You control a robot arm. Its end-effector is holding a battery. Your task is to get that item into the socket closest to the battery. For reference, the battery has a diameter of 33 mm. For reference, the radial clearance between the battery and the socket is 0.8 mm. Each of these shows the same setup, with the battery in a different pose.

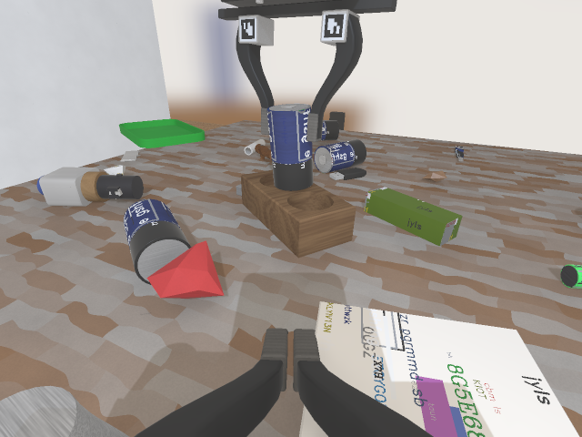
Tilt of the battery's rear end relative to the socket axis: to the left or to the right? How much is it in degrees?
left, 5°

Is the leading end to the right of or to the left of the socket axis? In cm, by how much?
right, 1.2 cm

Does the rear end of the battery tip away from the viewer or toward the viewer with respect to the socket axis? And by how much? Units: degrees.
toward, 2°

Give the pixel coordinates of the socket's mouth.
(279, 180)

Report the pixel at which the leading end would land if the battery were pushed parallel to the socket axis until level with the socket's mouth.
(293, 184)

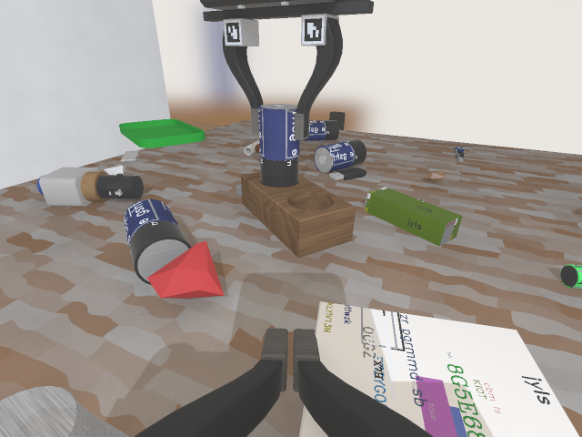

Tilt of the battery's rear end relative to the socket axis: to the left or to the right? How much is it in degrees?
0°

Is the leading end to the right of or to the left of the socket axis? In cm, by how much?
0.0 cm

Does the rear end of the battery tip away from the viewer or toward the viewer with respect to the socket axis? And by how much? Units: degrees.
0°

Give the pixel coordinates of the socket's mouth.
(279, 180)

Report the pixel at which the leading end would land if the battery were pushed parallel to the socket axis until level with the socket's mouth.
(279, 180)

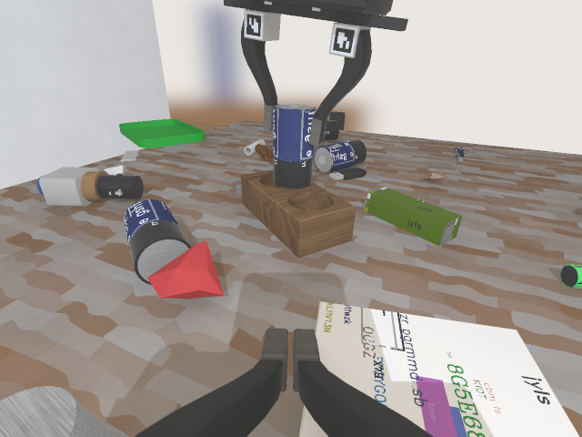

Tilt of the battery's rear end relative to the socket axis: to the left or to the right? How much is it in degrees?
right, 1°

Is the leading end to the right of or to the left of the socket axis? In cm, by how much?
right, 1.1 cm

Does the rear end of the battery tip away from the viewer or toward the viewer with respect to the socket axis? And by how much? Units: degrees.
away, 1°

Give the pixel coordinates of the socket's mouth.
(279, 180)

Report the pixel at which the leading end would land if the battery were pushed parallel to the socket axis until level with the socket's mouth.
(292, 182)

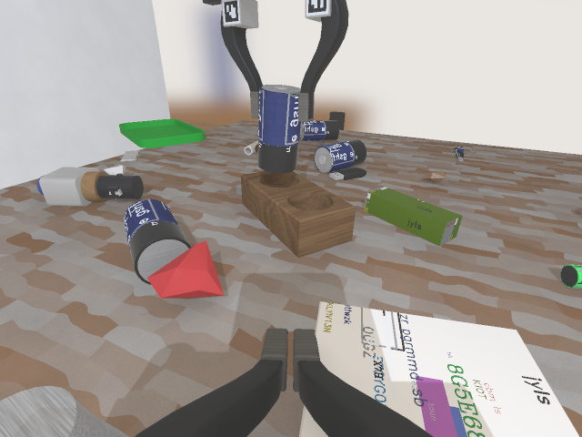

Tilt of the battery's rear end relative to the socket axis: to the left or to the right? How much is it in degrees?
right, 3°

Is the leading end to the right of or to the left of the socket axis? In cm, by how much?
left, 0.2 cm

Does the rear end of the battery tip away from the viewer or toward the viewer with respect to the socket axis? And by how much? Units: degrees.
toward, 5°

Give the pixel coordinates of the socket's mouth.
(279, 180)

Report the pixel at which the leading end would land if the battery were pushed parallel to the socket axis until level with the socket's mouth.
(277, 180)

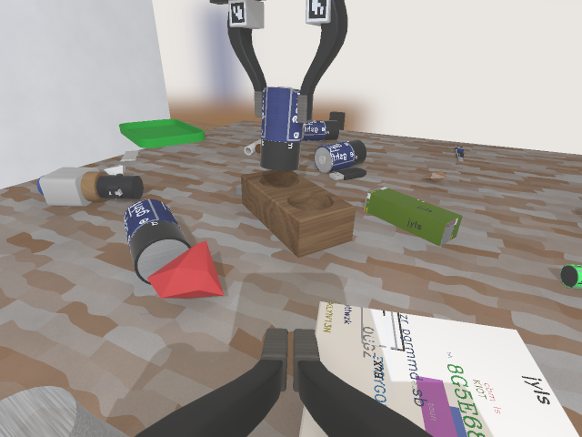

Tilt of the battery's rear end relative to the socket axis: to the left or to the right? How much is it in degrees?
right, 4°

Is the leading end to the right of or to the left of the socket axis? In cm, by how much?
0.0 cm

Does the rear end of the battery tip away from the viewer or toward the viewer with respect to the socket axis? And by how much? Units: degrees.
away, 7°

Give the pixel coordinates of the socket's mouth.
(279, 180)

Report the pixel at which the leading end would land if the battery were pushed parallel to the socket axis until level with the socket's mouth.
(279, 181)
